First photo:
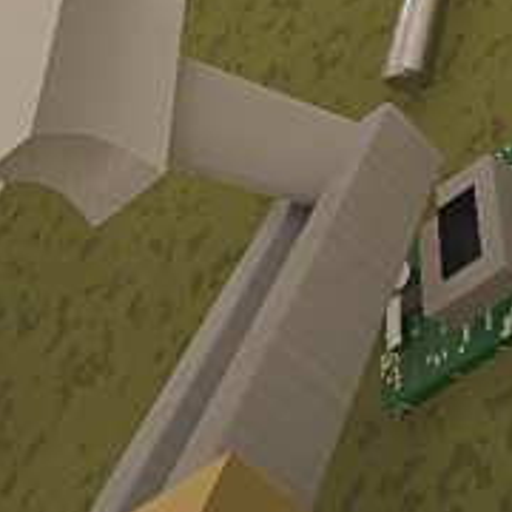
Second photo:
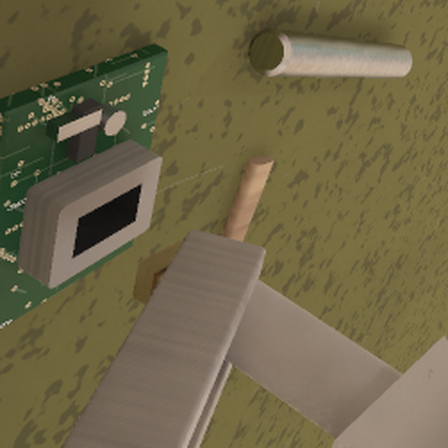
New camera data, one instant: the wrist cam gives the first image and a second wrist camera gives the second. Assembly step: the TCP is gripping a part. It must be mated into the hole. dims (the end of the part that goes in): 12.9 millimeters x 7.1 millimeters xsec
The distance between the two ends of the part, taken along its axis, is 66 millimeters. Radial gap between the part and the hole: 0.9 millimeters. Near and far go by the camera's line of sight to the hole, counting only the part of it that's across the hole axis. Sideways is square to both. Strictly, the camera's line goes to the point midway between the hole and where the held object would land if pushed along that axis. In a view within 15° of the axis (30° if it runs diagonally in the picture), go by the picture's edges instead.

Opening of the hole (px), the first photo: [458, 231]
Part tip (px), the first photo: [420, 192]
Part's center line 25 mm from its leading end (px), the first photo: [298, 150]
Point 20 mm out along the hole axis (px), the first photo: [375, 189]
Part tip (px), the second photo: [163, 263]
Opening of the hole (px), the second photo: [108, 219]
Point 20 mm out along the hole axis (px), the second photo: [194, 272]
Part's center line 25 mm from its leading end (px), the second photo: [267, 334]
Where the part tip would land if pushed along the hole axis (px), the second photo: [110, 230]
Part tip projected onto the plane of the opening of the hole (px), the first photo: [470, 218]
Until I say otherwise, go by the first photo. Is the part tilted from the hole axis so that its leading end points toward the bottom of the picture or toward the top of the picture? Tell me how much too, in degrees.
6.3 degrees up
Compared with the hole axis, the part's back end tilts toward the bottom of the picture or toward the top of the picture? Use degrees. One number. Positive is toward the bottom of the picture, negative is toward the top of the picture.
+6.3
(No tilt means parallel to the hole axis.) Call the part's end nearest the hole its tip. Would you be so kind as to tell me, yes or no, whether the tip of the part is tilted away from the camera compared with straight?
Yes
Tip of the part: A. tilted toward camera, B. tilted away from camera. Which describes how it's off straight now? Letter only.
B
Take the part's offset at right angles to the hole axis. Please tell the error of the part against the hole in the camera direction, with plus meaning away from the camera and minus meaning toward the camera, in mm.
-1 mm
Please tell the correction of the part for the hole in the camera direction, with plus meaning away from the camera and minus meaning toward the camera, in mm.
+1 mm
